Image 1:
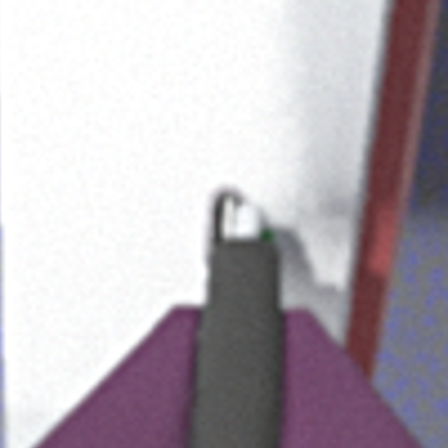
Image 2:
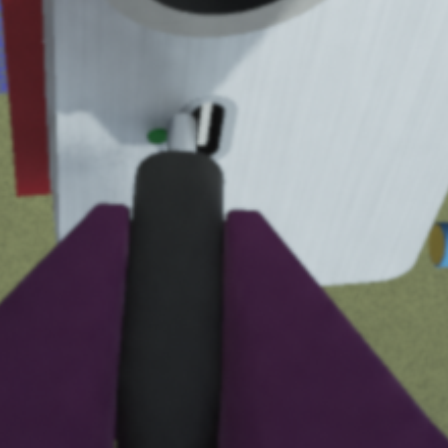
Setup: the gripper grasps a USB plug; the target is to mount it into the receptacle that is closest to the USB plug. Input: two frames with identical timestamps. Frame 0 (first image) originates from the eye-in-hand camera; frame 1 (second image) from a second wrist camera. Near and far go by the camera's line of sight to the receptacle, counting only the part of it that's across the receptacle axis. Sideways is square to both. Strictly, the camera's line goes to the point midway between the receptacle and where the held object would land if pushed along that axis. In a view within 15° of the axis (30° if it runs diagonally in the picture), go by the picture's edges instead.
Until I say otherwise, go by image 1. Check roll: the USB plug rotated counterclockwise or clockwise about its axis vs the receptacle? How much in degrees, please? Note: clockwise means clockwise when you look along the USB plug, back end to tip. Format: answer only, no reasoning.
counterclockwise, 0.7 deg

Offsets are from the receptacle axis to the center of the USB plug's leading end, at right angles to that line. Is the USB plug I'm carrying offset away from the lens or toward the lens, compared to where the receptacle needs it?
It's offset toward the lens.

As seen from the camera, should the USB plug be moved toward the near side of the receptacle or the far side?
far

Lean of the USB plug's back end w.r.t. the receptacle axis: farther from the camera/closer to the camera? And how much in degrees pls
farther, 12.8 deg

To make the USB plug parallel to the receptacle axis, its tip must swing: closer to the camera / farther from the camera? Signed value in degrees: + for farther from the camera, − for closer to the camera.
+12.8
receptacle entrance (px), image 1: (226, 231)
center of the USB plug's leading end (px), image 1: (245, 235)
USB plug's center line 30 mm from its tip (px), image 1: (235, 446)
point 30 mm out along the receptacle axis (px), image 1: (157, 347)
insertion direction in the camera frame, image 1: [0.23, -0.46, 0.86]
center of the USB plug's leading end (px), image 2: (180, 148)
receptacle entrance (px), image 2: (205, 131)
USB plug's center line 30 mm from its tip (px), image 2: (168, 403)
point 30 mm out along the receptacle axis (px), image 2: (253, 442)
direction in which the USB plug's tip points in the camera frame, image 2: [0.07, -0.72, 0.69]
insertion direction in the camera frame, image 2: [-0.10, -0.90, 0.43]
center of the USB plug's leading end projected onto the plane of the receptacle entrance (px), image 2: (179, 135)
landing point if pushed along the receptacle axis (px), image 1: (248, 231)

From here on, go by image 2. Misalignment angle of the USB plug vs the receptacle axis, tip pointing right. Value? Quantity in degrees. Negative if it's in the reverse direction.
+6.8

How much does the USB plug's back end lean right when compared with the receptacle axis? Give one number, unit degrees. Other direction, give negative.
-6.8
